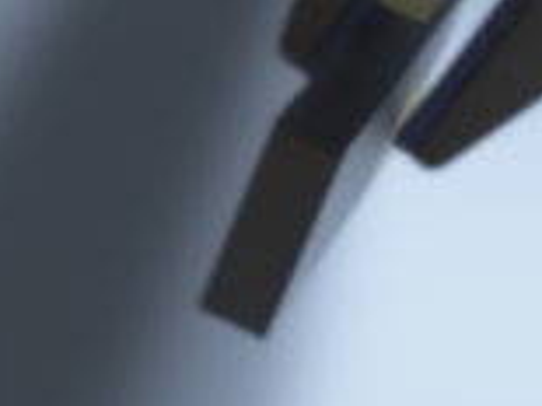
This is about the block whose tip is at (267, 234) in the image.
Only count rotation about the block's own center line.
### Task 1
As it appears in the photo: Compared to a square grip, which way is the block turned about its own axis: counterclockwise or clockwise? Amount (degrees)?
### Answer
14° counterclockwise
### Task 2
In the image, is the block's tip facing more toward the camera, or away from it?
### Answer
toward
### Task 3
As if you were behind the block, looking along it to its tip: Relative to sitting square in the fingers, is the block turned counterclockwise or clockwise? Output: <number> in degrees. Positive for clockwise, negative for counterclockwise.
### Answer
14
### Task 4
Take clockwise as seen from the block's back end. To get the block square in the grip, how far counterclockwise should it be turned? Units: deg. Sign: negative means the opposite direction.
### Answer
14
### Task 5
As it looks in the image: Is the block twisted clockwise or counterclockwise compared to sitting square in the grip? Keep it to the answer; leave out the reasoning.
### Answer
counterclockwise
